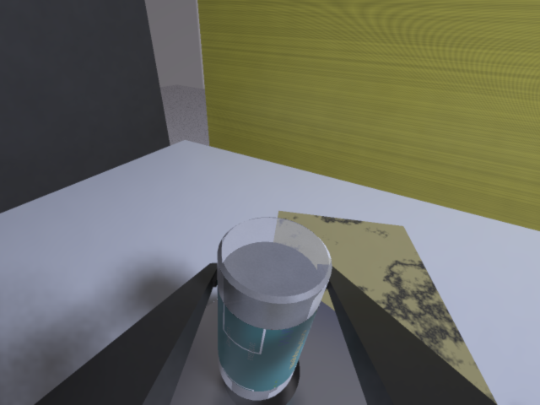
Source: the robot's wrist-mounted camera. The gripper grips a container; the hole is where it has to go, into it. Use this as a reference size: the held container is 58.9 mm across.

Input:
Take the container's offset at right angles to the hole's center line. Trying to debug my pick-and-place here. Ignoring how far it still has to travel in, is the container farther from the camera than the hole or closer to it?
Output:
Farther

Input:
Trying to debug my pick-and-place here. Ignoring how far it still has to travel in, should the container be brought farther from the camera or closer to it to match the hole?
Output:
Closer

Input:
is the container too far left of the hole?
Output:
yes

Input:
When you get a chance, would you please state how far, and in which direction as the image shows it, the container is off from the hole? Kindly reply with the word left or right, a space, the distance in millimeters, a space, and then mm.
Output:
left 4.2 mm

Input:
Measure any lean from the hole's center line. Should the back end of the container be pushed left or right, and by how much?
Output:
Left, 3°

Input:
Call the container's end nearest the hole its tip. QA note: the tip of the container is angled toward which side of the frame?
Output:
Left
